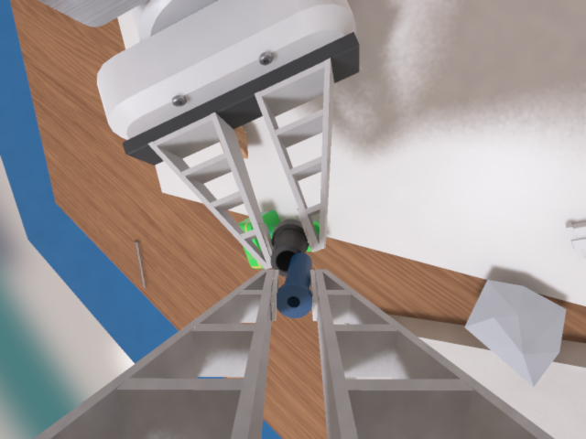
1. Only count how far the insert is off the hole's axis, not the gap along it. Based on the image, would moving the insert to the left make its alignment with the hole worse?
No
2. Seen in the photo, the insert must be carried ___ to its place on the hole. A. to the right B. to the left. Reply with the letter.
B
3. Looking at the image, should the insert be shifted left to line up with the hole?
Yes
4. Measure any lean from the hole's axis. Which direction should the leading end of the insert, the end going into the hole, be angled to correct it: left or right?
left
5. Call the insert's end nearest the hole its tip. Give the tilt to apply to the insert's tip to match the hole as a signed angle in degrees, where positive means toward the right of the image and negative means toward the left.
-4°
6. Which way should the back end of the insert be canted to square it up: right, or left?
It should be canted right.
